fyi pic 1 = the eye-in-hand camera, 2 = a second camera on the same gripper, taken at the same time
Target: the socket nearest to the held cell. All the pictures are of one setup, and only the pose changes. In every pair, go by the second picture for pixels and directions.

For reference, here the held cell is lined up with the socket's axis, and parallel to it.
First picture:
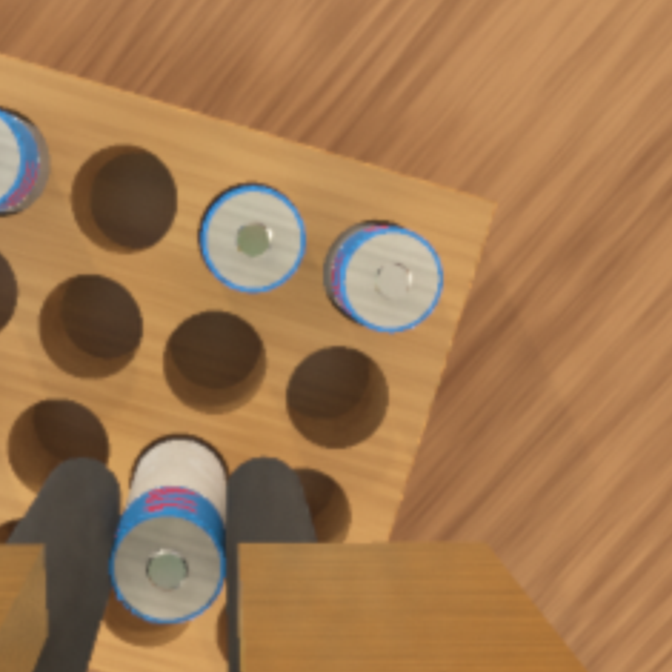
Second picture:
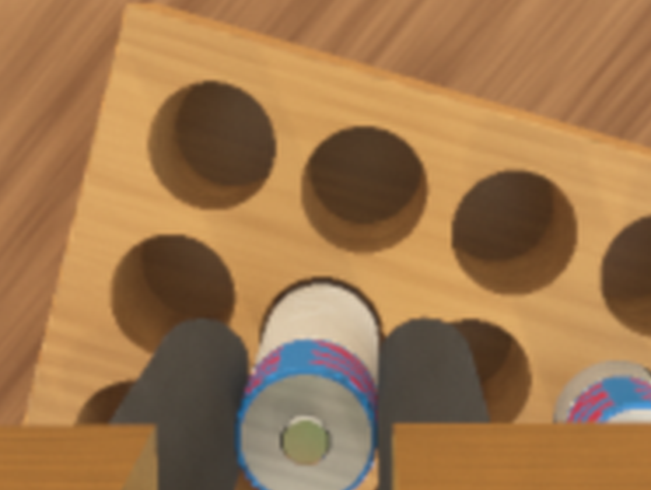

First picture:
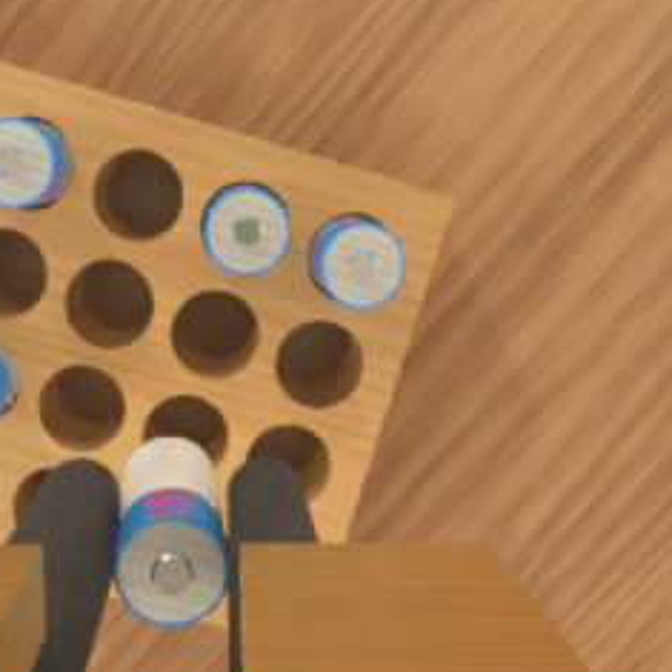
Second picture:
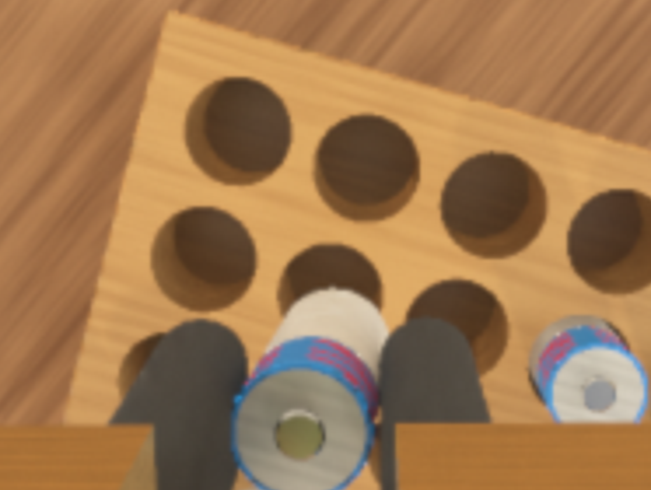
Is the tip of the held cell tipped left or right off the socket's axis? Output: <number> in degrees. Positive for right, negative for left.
2
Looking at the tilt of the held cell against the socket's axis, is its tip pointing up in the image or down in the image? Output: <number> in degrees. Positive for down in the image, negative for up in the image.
0
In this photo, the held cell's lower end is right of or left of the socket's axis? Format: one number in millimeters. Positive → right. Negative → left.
1.5
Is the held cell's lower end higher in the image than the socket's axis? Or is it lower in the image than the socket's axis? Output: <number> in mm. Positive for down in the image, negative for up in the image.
0.6
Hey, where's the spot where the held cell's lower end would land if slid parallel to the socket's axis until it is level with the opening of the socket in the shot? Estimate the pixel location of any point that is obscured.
[340, 299]
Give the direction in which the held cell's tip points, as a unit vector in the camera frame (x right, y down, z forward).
[0.04, -0.20, 0.98]
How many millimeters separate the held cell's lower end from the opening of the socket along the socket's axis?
Hard to tell from this far: roughly 31 to 57 mm. A closer look would settle it.
